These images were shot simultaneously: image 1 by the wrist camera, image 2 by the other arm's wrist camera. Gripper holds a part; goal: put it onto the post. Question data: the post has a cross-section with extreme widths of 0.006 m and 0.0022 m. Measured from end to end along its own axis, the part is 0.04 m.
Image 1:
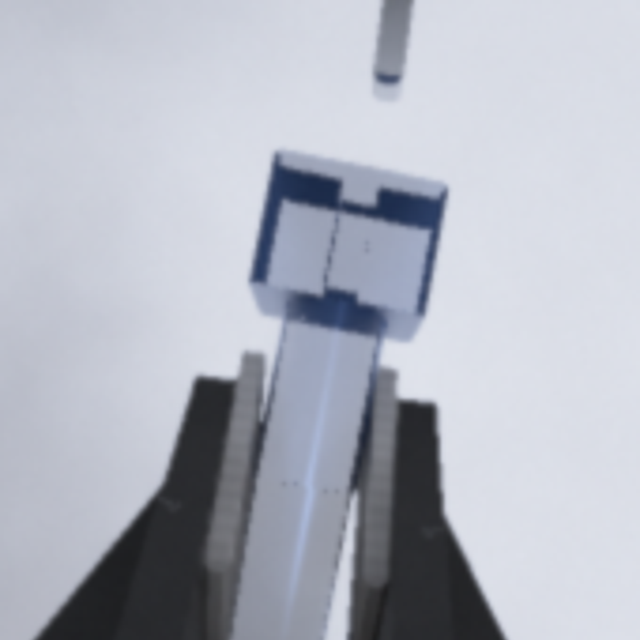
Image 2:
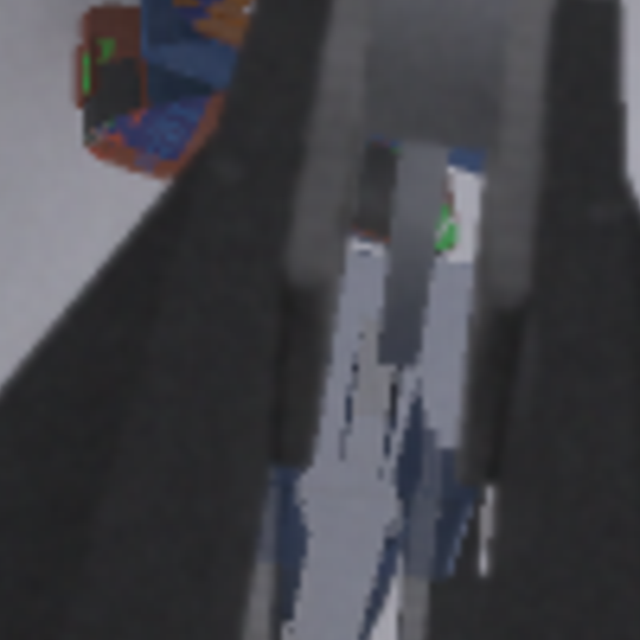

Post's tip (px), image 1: (386, 93)
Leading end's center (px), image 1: (359, 192)
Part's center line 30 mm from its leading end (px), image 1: (281, 606)
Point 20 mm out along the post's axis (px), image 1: (349, 370)
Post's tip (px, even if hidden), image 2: (403, 319)
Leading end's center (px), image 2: (379, 367)
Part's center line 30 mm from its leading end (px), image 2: (327, 599)
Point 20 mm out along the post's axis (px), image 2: (383, 476)
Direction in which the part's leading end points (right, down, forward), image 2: [0.23, -0.64, -0.73]
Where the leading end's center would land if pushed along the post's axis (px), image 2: (386, 306)
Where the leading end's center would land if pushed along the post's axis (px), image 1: (372, 94)
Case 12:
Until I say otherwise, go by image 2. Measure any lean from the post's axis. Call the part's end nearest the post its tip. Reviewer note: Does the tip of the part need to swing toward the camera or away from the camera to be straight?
The tip needs to swing 4° toward the camera.
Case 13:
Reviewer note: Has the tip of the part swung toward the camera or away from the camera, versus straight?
The tip has swung 4° away from the camera.
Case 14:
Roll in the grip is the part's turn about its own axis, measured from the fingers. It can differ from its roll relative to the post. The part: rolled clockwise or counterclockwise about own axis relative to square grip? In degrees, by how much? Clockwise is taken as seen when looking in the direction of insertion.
Counterclockwise, 1 deg
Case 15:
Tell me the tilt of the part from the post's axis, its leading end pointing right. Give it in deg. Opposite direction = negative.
3
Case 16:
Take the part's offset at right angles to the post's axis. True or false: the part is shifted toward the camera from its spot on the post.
False
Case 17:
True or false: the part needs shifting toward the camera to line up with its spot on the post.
True
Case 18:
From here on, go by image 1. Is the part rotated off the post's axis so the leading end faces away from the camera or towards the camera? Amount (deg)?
Away, 4 deg
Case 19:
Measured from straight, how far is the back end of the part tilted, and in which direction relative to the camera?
4°, toward the camera
